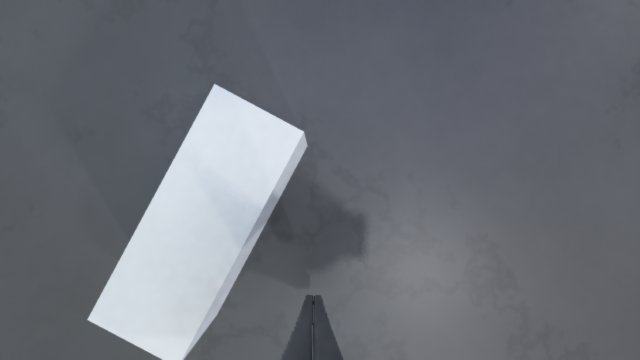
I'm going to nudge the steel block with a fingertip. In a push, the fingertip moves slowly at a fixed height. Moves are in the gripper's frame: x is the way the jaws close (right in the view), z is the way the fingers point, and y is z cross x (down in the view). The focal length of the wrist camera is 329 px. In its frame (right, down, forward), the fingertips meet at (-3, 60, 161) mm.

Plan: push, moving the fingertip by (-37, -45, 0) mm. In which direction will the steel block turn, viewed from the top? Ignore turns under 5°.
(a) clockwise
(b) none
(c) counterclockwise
c
